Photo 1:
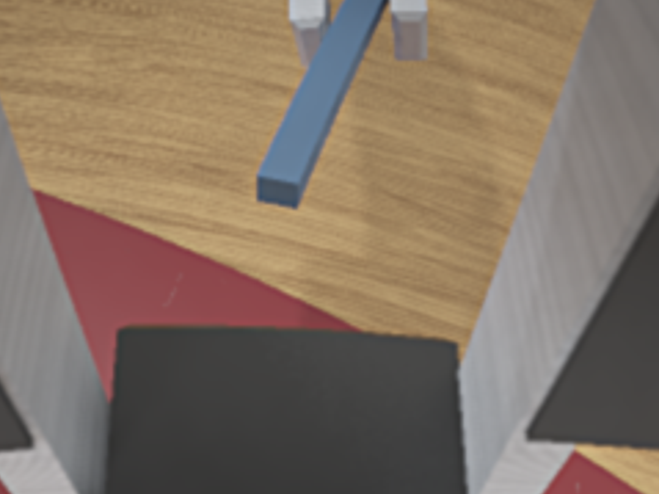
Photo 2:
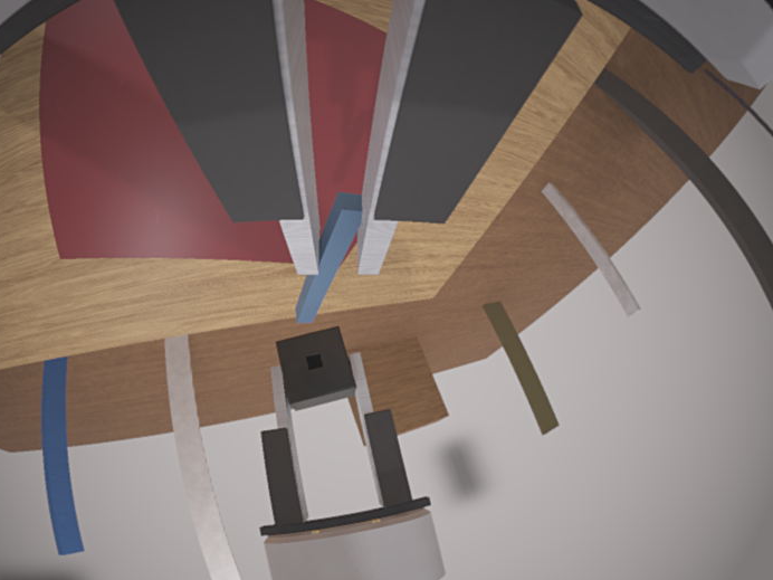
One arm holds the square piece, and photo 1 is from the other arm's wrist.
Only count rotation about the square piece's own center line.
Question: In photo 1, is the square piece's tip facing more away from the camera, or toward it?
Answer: Toward
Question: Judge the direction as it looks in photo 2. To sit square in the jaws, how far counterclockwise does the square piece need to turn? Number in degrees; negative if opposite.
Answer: -10
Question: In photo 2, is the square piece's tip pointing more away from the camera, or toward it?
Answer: Away
